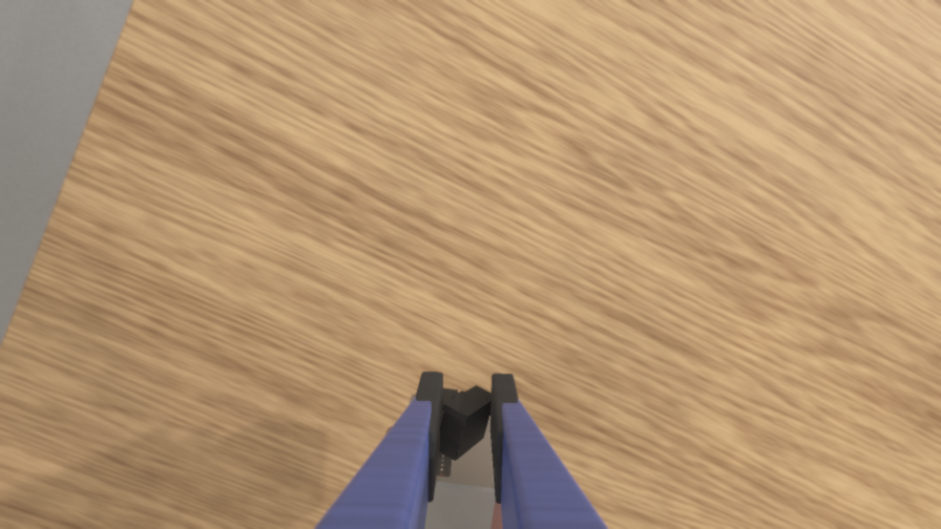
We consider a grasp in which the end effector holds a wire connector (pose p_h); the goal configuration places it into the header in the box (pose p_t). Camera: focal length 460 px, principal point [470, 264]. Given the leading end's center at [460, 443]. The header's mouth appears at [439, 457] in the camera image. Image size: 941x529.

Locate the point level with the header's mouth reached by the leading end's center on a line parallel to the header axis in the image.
[455, 478]

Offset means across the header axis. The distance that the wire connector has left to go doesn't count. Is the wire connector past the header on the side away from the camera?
No

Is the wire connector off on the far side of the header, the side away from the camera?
No

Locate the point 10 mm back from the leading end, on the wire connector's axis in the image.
[468, 413]

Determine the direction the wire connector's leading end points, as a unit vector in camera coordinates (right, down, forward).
[-0.25, 0.95, 0.17]

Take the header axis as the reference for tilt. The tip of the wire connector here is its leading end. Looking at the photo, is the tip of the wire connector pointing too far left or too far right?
It's pointing too far left.

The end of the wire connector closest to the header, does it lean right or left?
It leans left.

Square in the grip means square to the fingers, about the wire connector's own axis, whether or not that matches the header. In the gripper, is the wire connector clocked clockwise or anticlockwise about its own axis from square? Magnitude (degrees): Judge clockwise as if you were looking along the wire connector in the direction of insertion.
29° clockwise

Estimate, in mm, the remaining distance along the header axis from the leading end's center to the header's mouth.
11.7 mm

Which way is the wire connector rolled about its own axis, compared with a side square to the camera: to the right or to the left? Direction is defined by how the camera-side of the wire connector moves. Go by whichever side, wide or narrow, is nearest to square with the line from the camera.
Left

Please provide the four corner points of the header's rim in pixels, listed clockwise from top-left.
[429, 440], [453, 443], [450, 477], [423, 474]

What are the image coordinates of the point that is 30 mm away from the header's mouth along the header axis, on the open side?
[450, 370]

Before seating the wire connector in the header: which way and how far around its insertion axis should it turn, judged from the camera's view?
counterclockwise 29°
